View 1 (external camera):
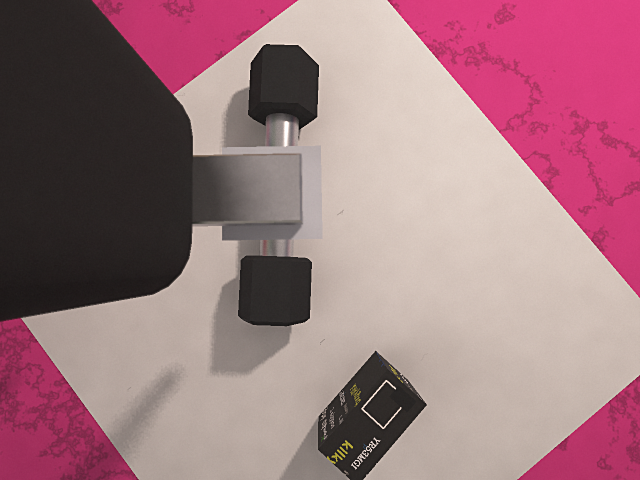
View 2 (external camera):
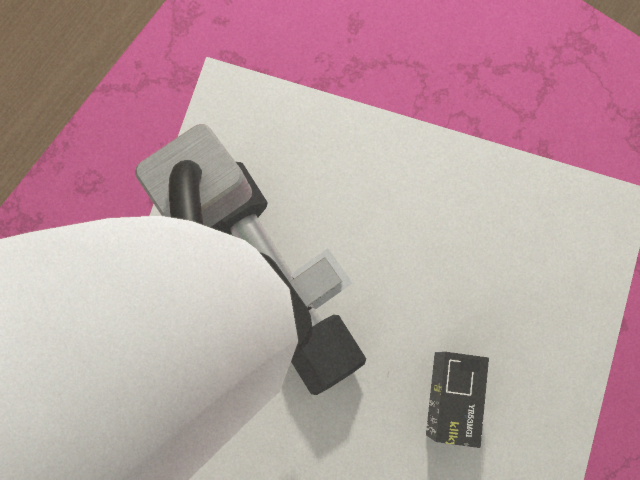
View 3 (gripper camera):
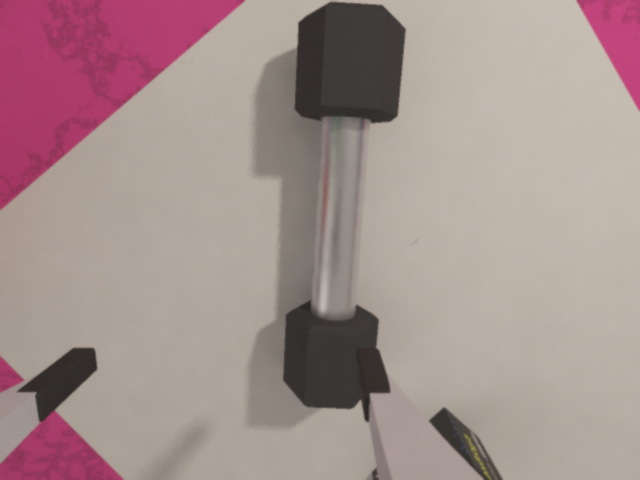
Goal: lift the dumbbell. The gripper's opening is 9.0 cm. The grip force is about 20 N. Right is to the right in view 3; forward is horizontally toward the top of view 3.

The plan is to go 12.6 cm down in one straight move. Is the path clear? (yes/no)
no
